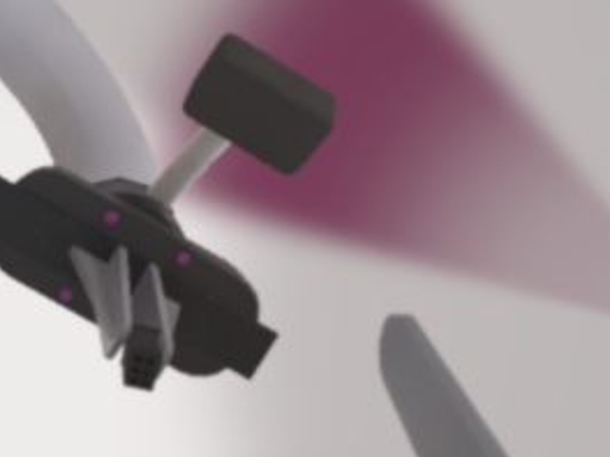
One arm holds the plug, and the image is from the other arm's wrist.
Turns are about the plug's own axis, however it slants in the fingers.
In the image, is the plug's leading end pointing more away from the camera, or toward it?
toward
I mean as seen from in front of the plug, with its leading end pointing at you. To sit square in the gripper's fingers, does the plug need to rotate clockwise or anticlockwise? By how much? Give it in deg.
clockwise, 18°
